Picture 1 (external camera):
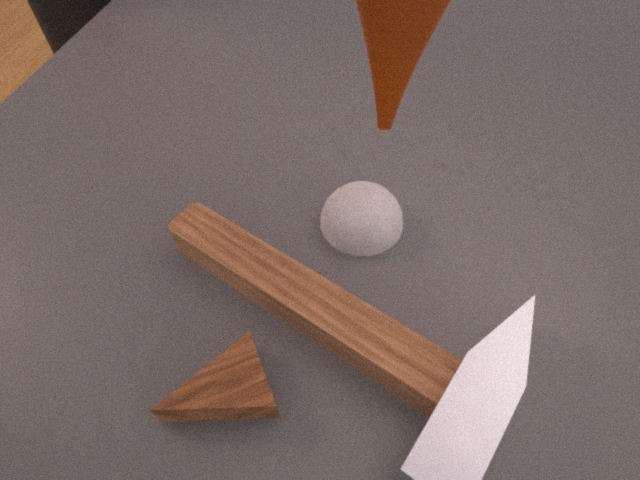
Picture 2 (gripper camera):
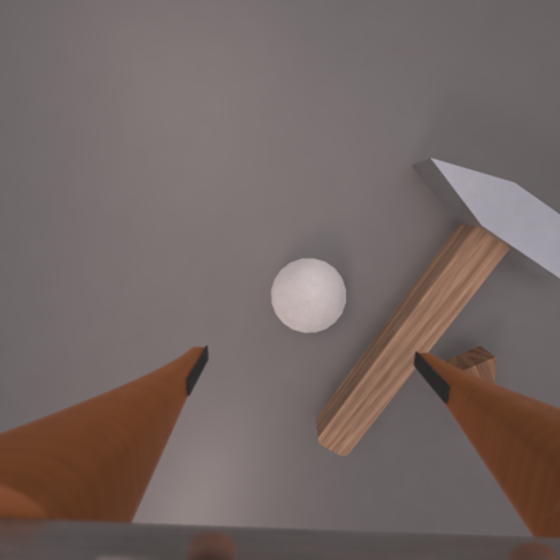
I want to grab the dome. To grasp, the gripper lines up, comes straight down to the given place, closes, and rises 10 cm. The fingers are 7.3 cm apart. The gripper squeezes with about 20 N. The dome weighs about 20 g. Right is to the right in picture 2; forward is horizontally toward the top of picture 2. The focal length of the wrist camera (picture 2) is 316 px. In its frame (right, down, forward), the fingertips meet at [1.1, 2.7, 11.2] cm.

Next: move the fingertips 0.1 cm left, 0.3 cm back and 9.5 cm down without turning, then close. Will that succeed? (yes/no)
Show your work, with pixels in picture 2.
Open fingertips: [241, 292] and [353, 295]
Their height above the table: 0.7 cm
Way in: clear.
The fingers overlap it by 1.8 cm from their tips.
Width at the pads: 4.7 cm
Once gripped, the pads press on it about 20° from head-on.
Weight: about 20 g
Center of mass: [309, 299], 0.3 cm horizontally from the middle of where it's gripped
The pads can hold that.
Answer: yes

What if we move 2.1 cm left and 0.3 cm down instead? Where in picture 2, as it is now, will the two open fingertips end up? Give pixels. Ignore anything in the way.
[153, 348] and [352, 354]

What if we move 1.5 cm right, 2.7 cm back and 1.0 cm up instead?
[249, 438] and [463, 445]

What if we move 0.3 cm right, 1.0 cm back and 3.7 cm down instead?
[234, 337] and [387, 342]
